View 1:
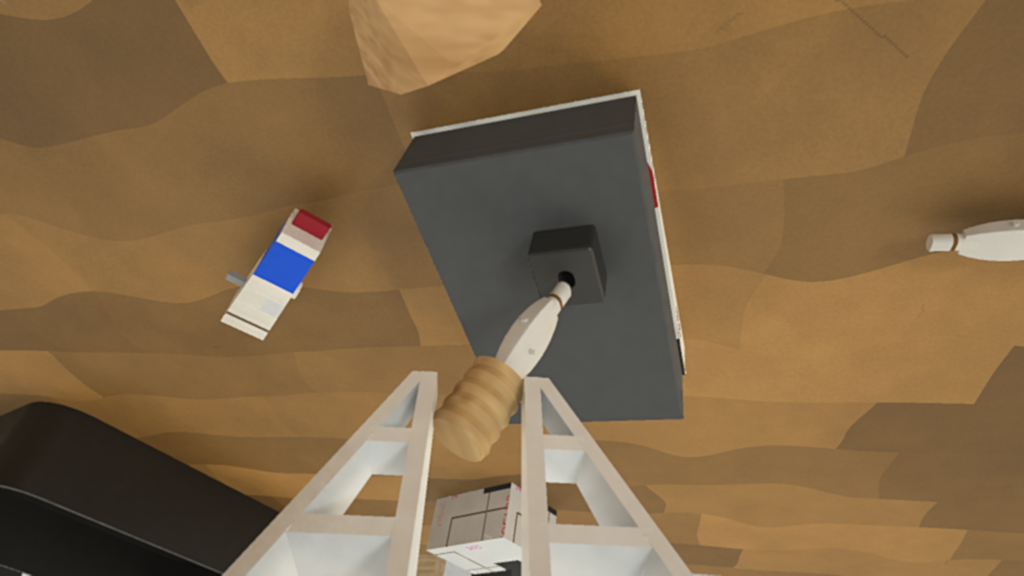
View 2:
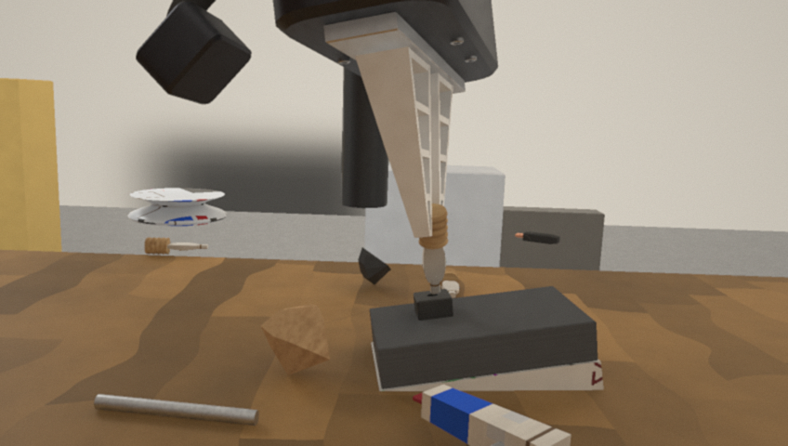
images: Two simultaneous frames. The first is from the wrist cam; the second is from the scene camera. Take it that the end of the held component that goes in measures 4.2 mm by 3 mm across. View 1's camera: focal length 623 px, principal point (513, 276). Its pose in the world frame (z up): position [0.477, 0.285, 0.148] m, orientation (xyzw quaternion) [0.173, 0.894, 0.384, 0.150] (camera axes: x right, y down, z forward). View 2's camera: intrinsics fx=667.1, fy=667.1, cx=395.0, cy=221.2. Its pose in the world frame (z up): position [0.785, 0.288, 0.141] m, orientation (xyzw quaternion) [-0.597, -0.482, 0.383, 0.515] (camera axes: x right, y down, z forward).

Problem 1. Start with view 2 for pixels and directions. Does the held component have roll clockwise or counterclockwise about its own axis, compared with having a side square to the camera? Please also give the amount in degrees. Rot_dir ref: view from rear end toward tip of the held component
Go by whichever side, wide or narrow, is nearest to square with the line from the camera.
Hard to tell from this view: somewhere between 15.0 deg clockwise and 33.0 deg counterclockwise. A closer look or another angle would help.
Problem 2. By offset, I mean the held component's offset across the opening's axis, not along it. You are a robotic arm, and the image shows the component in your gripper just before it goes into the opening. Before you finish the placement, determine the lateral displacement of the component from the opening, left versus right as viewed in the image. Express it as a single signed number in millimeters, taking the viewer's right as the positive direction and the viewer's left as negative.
+1.4 mm
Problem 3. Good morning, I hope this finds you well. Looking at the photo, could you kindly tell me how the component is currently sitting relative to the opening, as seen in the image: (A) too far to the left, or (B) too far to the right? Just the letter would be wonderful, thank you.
B
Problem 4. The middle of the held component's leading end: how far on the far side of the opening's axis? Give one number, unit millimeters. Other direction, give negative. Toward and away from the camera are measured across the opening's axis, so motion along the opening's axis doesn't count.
-0.3
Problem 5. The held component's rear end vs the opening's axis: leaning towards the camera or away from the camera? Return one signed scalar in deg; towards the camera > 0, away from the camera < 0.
21.3
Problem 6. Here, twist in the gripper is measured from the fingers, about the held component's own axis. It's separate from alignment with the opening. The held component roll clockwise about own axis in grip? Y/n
No
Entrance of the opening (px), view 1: (566, 279)
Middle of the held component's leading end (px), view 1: (564, 288)
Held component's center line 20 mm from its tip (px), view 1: (517, 355)
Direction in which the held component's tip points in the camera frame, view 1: [0.51, -0.63, 0.59]
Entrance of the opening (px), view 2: (432, 294)
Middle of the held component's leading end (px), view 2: (435, 291)
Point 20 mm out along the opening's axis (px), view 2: (428, 249)
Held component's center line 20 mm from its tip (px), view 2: (433, 253)
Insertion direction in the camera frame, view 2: [0.10, 0.98, 0.19]
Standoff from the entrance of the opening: 1.3 mm
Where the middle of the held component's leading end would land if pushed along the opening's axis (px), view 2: (435, 294)
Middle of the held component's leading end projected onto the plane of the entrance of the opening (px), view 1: (565, 284)
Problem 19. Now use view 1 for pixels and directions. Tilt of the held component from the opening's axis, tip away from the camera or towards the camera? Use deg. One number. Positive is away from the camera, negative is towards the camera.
-7.2
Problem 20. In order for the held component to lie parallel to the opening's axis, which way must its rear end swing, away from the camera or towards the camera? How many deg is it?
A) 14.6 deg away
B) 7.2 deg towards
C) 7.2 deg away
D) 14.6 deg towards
B
